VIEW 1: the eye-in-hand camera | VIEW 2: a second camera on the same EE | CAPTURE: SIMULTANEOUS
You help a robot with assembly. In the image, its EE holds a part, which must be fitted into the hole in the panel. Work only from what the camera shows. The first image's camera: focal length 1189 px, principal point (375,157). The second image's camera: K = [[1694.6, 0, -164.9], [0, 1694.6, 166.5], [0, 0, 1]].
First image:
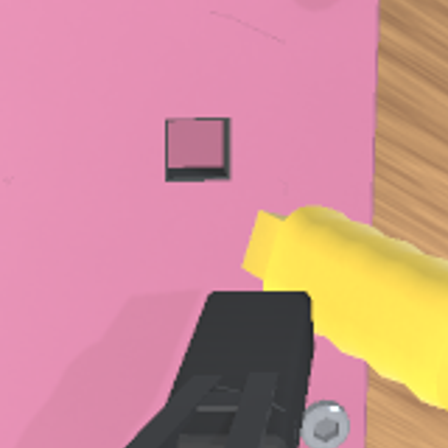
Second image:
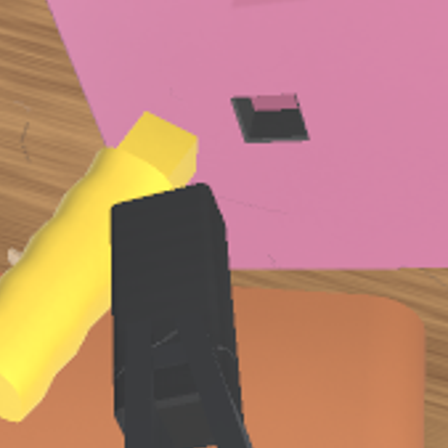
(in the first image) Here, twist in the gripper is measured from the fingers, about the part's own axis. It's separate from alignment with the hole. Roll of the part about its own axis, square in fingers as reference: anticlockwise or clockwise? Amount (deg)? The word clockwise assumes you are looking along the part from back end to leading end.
clockwise, 22°
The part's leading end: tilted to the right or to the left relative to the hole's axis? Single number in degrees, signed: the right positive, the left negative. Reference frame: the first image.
-20
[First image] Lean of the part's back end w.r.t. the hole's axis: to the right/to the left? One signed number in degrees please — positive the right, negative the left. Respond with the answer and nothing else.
20
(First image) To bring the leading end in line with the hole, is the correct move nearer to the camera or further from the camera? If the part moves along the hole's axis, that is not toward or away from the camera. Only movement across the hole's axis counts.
nearer
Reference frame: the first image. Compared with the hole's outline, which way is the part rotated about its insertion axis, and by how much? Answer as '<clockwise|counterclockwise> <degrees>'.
clockwise 20
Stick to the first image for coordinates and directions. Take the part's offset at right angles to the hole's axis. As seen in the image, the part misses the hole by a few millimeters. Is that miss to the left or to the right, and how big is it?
To the right, 3.6 mm
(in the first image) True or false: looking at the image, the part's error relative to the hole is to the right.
True
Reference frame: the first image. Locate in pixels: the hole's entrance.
(198,150)
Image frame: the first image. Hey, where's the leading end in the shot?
(274,243)
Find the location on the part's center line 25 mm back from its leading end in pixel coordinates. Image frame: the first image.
(414,317)
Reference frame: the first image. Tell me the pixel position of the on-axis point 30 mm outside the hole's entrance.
(229,236)
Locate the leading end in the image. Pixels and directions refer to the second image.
(171,140)
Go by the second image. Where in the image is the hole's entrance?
(270,119)
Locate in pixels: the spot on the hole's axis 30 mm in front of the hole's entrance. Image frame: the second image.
(220,332)
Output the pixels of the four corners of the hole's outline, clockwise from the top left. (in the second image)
(233,99), (293,96), (306,138), (247,141)
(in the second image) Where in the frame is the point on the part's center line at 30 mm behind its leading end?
(11,351)
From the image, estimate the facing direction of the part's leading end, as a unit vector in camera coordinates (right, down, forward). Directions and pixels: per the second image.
[0.61, -0.70, 0.37]
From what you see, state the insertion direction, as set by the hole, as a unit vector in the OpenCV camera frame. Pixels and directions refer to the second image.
[0.32, -0.73, 0.61]
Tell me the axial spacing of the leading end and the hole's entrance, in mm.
10.3 mm
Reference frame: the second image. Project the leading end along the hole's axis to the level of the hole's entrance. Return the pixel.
(190,72)
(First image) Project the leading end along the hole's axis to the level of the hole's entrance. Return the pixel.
(260,213)
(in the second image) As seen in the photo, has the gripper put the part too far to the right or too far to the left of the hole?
It has put it too far to the left.
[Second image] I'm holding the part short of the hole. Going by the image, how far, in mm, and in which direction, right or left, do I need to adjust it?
9.5 mm, right
